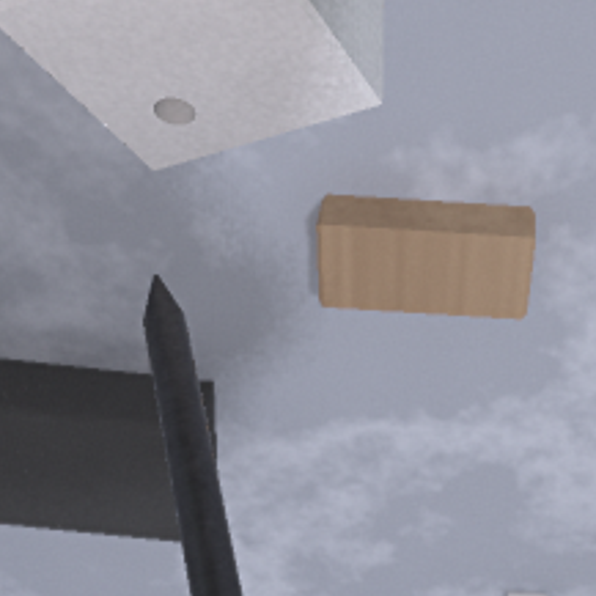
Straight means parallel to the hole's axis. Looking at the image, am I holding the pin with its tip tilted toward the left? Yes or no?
Yes

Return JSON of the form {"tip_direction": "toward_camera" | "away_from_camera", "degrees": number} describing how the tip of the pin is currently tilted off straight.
{"tip_direction": "away_from_camera", "degrees": 16}

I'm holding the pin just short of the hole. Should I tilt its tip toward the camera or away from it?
Toward the camera.
